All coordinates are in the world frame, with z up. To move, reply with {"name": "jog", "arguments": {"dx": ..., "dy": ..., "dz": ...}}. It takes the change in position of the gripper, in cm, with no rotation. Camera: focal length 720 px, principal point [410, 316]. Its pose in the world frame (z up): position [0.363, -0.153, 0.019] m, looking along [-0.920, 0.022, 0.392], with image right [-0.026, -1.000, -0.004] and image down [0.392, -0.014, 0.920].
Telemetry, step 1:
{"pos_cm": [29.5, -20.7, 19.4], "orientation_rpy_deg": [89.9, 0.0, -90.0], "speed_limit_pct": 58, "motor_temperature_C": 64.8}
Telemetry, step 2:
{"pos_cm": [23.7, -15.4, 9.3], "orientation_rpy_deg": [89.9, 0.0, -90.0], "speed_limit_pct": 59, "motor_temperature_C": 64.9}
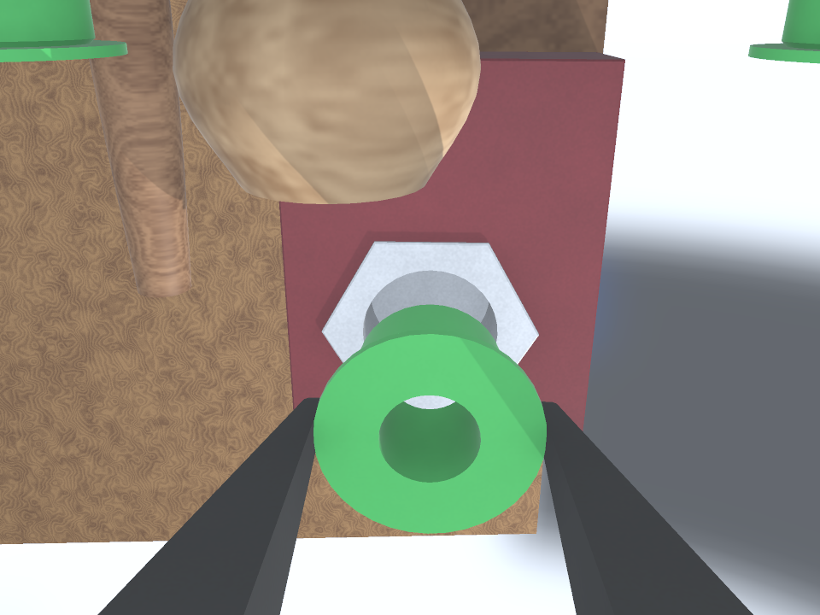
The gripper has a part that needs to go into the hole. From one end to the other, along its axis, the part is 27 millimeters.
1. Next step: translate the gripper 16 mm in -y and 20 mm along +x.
{"name": "jog", "arguments": {"dx": 2.0, "dy": -1.6, "dz": 0.0}}
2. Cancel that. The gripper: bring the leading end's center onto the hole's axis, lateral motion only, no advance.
{"name": "jog", "arguments": {"dx": 0.0, "dy": 0.0, "dz": 0.1}}
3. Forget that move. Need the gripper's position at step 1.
[29.5, -20.7, 19.4]
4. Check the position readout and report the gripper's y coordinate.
-15.4
